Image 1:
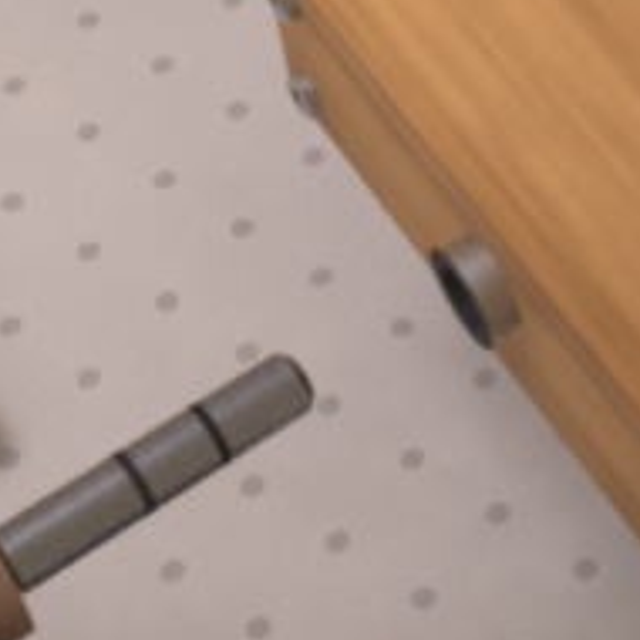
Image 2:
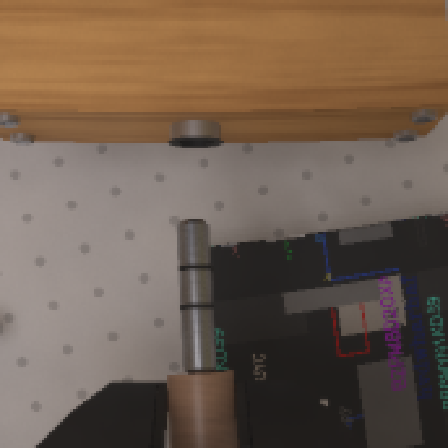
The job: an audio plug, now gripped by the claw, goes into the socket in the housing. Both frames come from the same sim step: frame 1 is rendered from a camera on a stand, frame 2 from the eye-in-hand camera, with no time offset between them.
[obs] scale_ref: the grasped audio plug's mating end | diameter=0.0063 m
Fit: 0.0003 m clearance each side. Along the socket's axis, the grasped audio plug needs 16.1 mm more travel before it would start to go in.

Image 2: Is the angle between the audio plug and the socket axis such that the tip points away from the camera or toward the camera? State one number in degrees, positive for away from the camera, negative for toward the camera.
1
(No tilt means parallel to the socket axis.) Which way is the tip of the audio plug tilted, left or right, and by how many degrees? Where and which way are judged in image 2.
Left, 3 degrees
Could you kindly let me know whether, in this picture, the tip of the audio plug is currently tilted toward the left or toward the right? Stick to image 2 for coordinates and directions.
The tip is tilted toward the left.
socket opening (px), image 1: [461, 298]
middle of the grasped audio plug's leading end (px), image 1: [301, 376]
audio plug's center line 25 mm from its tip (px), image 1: [49, 535]
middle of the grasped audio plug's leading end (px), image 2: [192, 220]
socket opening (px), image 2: [195, 142]
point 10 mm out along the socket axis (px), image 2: [195, 191]
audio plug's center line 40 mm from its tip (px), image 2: [203, 424]
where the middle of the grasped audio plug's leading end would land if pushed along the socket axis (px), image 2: [192, 140]
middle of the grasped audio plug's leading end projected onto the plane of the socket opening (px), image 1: [455, 285]
